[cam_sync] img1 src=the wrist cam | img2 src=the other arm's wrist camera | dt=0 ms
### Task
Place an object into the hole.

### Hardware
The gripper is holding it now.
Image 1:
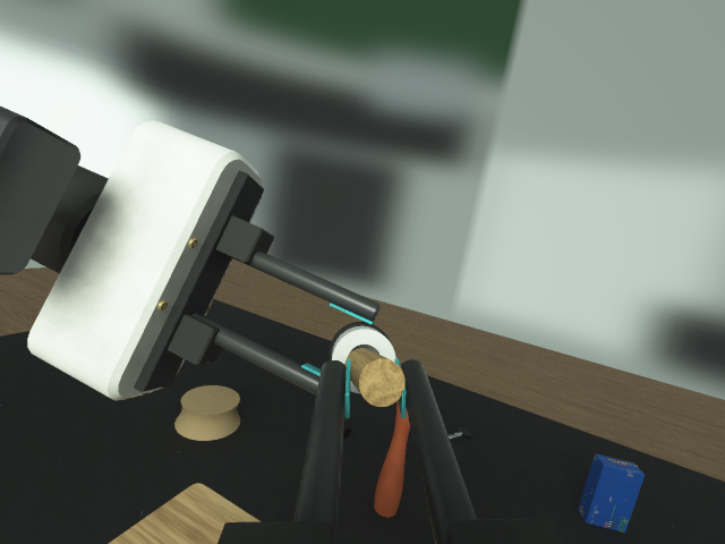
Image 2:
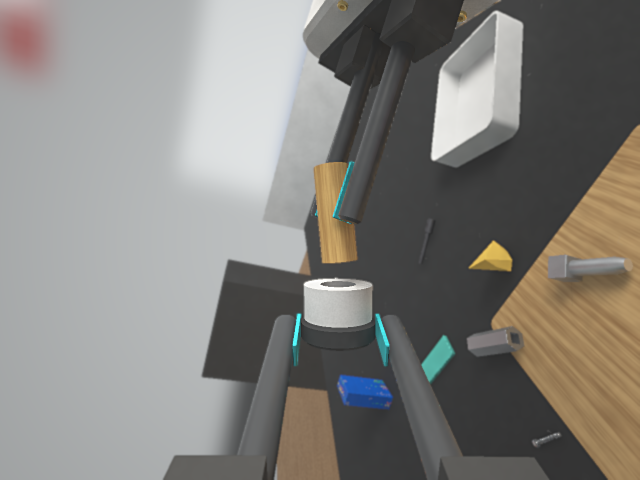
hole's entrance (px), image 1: (364, 361)
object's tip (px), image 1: (362, 366)
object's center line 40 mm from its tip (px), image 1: (381, 382)
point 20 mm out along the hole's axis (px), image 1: (368, 370)
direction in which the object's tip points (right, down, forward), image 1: [-0.16, 0.12, 0.98]
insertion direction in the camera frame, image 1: [-0.08, 0.05, 1.00]
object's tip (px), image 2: (339, 261)
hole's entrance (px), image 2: (338, 284)
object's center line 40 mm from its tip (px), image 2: (331, 169)
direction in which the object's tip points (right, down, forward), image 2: [0.10, 1.00, 0.00]
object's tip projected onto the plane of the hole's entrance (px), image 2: (339, 284)
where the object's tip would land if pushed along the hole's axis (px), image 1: (360, 361)
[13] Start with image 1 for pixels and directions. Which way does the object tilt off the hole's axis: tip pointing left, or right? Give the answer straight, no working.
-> left
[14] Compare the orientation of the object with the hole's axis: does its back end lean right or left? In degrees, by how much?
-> right, 4 degrees
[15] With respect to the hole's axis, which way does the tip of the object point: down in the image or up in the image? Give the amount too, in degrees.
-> down, 4 degrees
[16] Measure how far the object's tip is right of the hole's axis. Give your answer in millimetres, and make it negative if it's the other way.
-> -2
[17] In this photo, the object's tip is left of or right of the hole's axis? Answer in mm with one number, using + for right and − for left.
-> -2
